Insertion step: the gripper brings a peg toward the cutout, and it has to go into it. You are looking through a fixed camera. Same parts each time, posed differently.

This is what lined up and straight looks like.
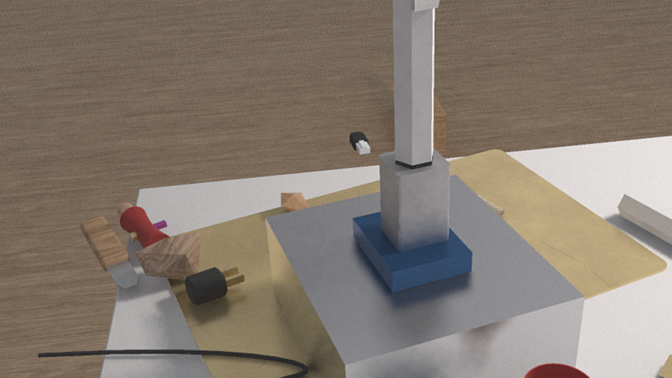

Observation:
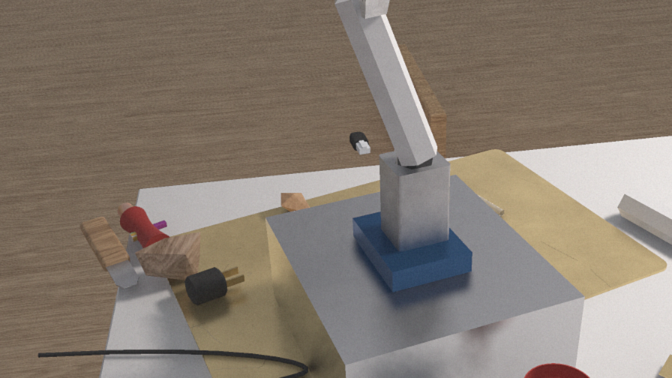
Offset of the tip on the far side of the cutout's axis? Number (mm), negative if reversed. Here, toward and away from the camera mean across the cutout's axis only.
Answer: -5.5
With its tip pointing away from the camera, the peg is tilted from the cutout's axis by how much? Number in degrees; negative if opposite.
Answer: -5.1
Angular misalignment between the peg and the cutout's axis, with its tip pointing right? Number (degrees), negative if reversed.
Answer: 20.3
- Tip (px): [419, 156]

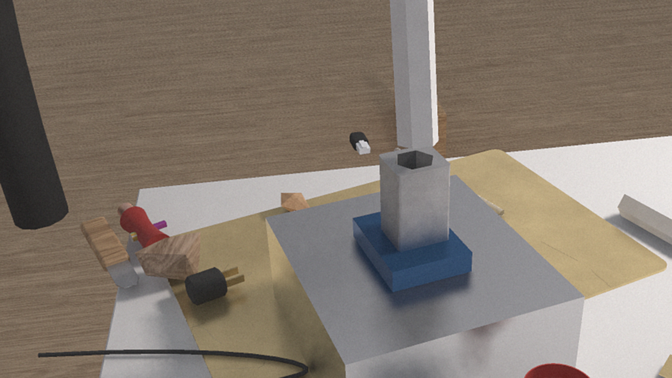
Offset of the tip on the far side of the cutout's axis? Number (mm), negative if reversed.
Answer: -3.6
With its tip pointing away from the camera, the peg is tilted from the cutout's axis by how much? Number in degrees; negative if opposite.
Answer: -11.0
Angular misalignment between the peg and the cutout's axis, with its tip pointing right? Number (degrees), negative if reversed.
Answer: 2.5
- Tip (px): [418, 143]

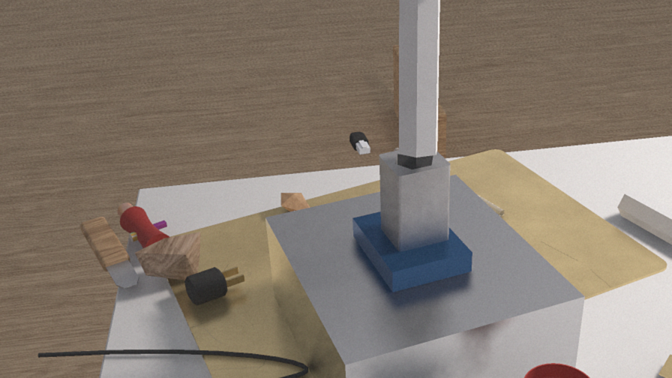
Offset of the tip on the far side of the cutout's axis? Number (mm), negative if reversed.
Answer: -5.7
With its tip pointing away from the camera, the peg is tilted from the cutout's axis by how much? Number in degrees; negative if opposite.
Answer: -11.3
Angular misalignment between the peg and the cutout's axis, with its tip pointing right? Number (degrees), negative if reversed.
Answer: -0.5
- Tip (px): [418, 151]

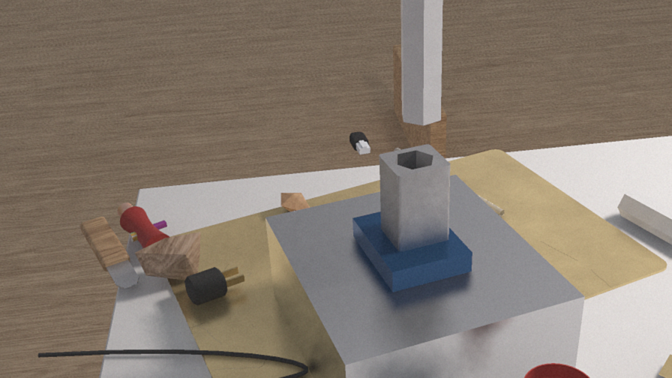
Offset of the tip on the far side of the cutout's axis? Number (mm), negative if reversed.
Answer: 1.9
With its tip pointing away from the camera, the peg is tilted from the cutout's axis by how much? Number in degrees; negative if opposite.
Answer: -0.9
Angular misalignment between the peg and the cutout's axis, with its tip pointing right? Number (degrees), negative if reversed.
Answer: 0.0
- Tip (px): [421, 116]

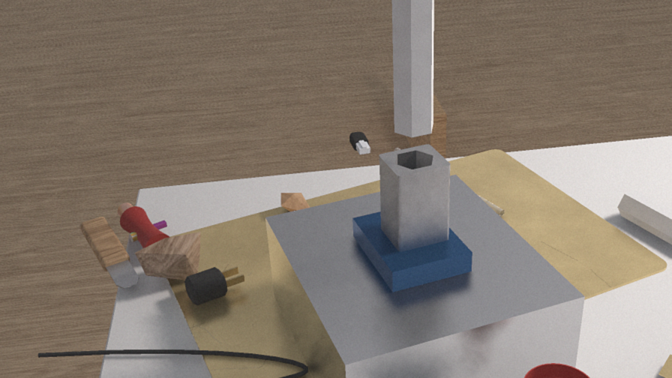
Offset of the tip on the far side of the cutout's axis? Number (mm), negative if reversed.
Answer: 0.1
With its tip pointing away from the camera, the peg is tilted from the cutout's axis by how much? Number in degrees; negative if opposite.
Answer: -0.3
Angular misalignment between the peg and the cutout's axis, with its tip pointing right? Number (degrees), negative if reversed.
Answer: 0.2
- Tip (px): [413, 128]
